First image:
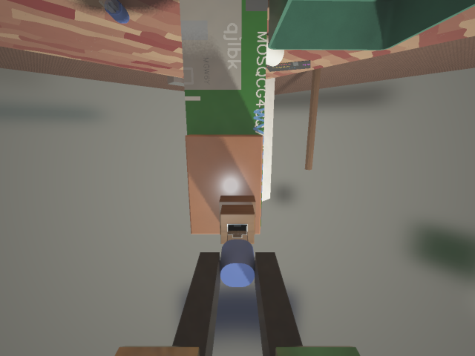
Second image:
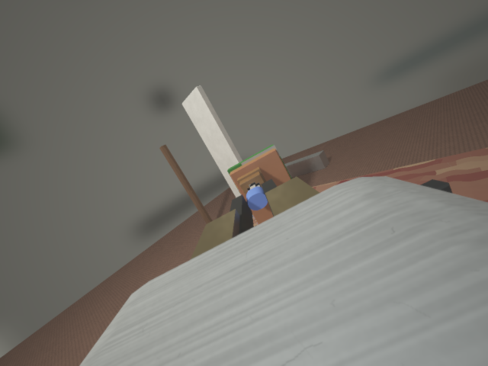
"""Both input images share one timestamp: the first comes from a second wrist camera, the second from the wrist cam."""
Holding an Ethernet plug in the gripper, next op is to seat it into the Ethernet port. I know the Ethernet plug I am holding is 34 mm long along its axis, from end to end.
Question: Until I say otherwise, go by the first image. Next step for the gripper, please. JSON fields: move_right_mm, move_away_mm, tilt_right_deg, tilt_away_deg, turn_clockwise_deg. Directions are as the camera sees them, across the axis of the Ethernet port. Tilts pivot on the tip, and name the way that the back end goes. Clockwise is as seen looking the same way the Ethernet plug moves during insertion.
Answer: {"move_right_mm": 0.0, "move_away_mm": -0.1, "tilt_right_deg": 0, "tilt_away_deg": 0, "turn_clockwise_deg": 0}
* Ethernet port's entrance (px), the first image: (237, 229)
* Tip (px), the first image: (237, 235)
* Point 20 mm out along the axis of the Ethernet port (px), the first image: (237, 247)
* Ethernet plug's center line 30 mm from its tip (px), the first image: (237, 269)
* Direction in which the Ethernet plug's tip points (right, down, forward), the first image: [0.00, -0.24, 0.97]
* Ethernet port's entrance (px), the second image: (254, 189)
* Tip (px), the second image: (255, 190)
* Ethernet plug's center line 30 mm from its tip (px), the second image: (257, 200)
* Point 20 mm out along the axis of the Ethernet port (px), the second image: (256, 194)
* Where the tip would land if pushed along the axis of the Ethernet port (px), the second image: (254, 189)
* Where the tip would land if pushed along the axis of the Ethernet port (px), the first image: (237, 229)
